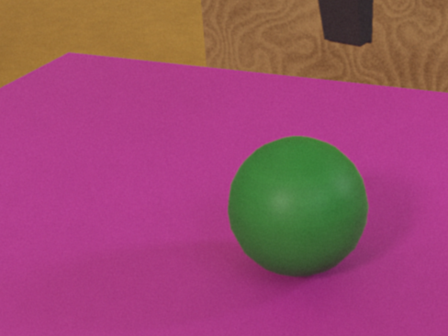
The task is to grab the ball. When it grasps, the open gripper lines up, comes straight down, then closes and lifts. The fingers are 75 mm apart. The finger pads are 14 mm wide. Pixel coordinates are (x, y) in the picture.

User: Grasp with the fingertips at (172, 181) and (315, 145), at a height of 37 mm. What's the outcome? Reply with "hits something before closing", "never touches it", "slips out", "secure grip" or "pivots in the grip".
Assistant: never touches it
